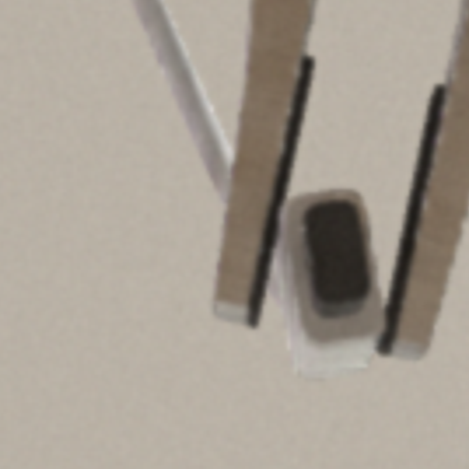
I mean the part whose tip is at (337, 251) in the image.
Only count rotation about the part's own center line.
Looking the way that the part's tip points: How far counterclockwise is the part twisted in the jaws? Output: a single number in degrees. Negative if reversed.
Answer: -21.3

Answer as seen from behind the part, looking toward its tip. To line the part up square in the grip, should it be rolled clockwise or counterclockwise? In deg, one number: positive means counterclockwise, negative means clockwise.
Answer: 21.3

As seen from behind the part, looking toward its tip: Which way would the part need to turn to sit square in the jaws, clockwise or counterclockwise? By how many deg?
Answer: 21.3° counterclockwise

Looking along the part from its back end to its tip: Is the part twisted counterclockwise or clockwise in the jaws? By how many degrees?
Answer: 21.3° clockwise
